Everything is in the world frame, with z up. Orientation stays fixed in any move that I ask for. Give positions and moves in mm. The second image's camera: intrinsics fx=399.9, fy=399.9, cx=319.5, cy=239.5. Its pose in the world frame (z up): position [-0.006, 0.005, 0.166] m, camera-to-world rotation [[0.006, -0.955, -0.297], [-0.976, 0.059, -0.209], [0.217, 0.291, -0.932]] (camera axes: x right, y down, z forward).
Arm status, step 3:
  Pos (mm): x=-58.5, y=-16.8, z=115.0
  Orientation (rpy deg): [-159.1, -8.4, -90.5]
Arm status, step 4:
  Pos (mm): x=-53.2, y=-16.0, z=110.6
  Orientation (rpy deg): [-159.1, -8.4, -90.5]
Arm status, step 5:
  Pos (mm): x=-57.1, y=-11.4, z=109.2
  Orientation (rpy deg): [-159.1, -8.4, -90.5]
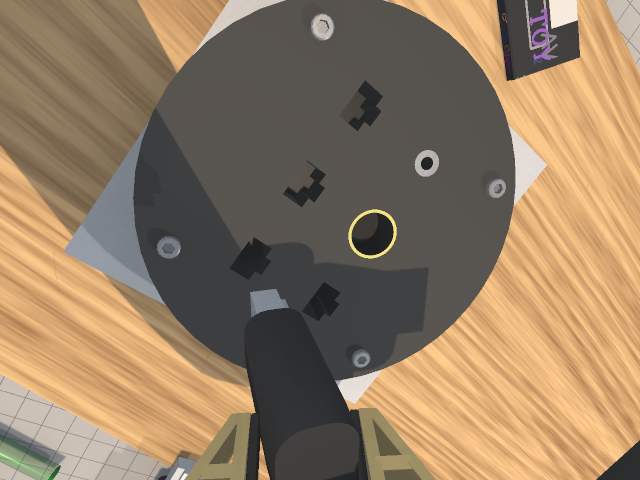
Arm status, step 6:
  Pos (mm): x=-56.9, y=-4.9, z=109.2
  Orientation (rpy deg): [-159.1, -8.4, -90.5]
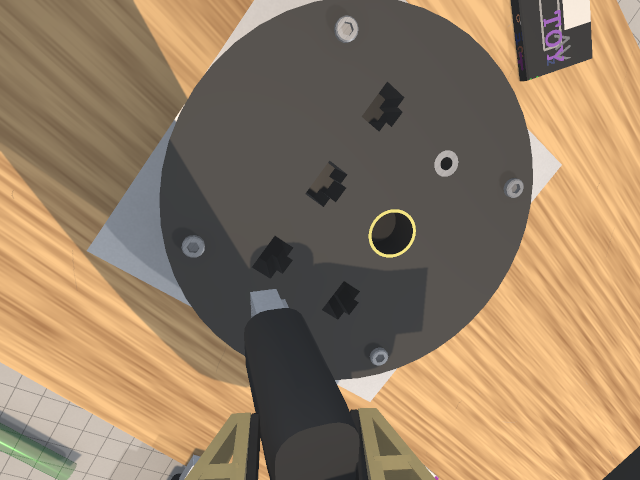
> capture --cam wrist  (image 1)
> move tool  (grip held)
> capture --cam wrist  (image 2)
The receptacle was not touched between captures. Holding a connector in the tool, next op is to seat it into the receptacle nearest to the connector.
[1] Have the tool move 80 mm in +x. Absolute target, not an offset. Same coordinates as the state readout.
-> x=23.1, y=-4.9, z=109.2

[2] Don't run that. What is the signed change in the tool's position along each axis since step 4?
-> x=-3.7, y=11.1, z=-1.4

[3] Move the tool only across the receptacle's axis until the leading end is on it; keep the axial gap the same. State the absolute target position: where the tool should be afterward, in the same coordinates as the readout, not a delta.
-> x=-49.9, y=-9.5, z=109.2
